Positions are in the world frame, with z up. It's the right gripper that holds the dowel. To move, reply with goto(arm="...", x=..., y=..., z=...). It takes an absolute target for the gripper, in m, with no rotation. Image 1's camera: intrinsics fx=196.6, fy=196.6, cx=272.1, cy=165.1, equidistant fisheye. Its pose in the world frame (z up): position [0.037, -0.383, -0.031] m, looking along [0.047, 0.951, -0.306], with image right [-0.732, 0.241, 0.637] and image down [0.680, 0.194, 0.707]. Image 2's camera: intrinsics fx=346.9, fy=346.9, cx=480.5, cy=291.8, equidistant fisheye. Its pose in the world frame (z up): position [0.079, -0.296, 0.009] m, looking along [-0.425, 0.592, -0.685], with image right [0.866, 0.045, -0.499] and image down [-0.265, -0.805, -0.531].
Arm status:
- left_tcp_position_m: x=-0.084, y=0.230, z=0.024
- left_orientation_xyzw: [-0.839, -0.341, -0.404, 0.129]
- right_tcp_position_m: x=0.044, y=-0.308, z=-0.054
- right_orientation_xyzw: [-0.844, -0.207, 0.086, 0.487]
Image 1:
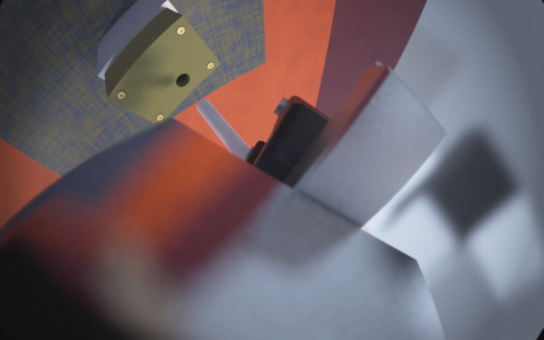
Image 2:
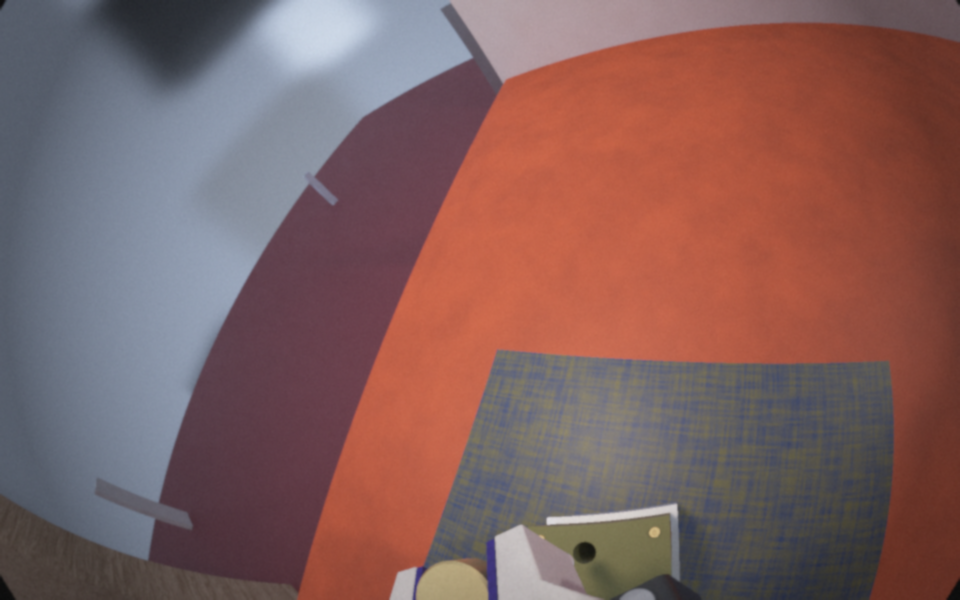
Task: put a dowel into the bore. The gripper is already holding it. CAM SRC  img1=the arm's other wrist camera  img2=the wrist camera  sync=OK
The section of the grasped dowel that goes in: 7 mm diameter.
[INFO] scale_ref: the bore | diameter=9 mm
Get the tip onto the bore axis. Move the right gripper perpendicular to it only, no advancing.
goto(arm="right", x=0.044, y=-0.308, z=-0.054)
